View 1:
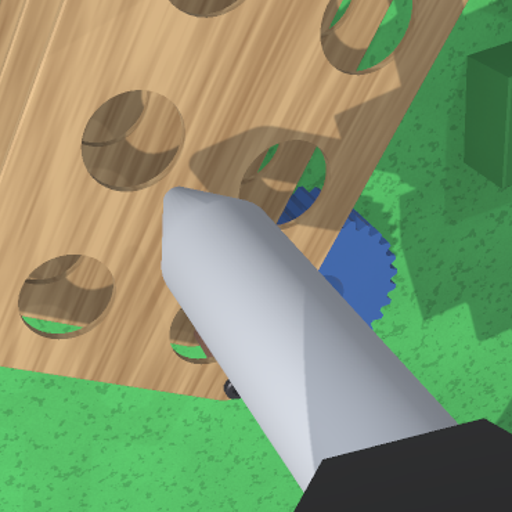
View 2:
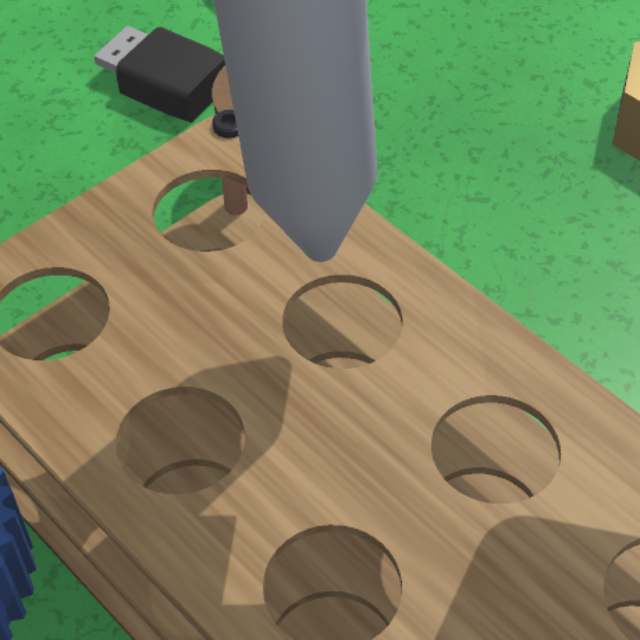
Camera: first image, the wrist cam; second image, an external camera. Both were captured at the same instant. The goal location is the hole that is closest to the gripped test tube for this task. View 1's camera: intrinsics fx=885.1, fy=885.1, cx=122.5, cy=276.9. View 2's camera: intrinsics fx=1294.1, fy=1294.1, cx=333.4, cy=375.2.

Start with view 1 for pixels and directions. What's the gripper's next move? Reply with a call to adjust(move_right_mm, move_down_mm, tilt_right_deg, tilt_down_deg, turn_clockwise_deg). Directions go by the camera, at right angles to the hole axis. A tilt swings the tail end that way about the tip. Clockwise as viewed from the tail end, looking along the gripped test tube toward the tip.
adjust(-2.0, -3.0, -3, -3, 0)
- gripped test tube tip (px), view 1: [176, 198]
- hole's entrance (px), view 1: [134, 142]
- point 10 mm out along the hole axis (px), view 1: [149, 163]
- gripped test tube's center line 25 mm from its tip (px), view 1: [235, 275]
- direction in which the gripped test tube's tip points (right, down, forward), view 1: [-0.34, -0.56, 0.76]
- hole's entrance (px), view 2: [342, 320]
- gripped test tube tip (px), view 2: [321, 250]
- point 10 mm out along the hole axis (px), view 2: [342, 283]
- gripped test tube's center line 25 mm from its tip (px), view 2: [307, 141]
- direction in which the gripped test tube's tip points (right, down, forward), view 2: [0.07, 0.57, 0.82]
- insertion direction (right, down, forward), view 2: [0.00, 0.59, 0.81]
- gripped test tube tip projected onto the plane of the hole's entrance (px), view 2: [322, 323]
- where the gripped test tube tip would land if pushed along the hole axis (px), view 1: [143, 155]

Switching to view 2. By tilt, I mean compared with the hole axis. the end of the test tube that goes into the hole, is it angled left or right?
right

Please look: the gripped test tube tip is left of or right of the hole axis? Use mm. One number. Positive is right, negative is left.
-3.6
